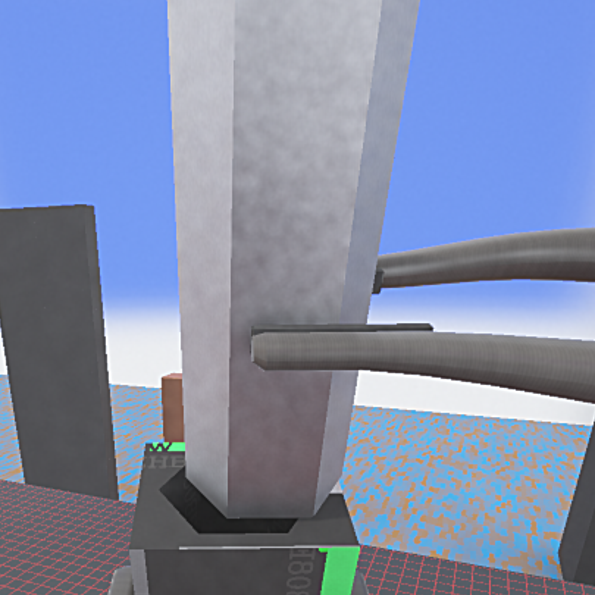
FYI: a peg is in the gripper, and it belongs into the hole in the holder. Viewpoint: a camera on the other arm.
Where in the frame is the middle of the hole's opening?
[239, 488]

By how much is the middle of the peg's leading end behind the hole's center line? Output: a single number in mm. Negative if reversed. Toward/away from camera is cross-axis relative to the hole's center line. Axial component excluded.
4.2

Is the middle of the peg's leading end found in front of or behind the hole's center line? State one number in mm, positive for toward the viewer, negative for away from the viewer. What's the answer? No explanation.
-4.2

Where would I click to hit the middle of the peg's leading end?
[264, 476]

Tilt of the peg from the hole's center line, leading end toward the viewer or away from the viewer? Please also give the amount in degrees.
0°

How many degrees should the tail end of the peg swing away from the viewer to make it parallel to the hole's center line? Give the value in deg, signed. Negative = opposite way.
0

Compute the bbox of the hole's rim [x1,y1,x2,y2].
[163, 451, 316, 534]

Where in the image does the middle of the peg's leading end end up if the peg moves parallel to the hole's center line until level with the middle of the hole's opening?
[263, 479]
